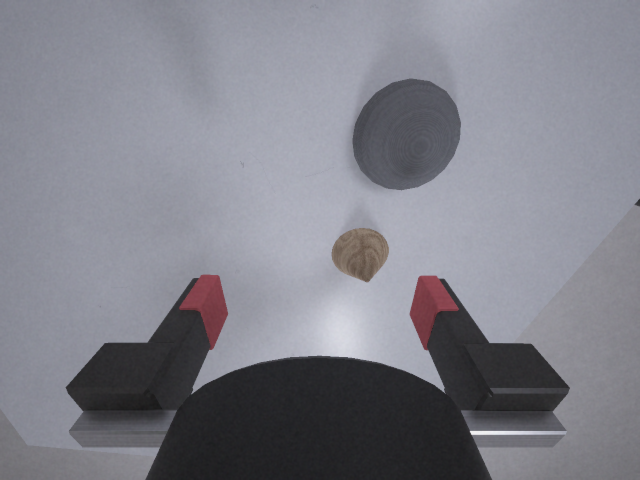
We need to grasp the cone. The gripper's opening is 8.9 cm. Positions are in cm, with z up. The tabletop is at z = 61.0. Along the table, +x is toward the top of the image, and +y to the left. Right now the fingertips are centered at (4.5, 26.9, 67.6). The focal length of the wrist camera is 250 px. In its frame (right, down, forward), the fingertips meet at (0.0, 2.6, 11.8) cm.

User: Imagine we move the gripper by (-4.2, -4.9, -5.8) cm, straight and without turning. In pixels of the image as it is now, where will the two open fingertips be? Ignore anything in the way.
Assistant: (325, 286) and (443, 286)

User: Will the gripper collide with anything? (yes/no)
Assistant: no

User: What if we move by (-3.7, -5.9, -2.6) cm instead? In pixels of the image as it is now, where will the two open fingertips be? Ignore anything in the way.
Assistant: (341, 311) and (481, 311)
